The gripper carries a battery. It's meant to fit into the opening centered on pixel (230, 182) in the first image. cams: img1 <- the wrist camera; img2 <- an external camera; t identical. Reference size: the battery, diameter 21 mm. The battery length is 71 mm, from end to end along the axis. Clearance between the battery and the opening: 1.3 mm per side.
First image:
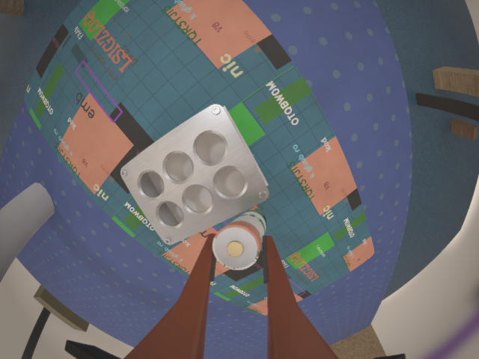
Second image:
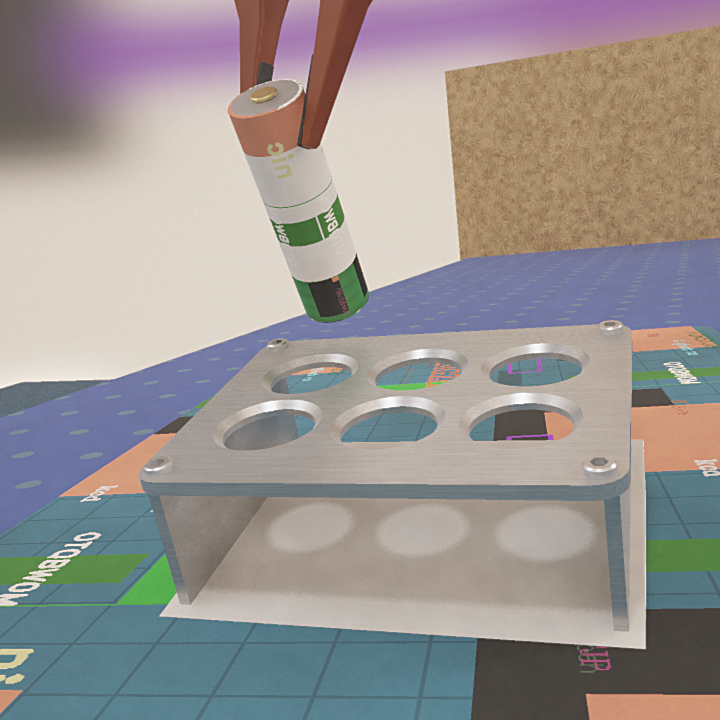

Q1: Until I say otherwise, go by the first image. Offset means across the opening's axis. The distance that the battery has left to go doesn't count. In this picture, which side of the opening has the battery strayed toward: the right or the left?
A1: It has strayed toward the right.

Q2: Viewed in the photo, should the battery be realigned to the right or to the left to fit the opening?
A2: Left

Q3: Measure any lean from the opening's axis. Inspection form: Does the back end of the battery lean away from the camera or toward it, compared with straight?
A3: The back end leans 17° toward the camera.

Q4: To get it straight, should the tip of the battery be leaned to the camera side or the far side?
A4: Lean it 17° to the camera side.

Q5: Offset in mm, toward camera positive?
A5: -30 mm

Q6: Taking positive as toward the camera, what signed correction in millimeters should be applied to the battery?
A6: +30 mm

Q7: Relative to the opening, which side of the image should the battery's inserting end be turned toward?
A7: Left

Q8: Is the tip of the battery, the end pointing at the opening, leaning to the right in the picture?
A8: Yes
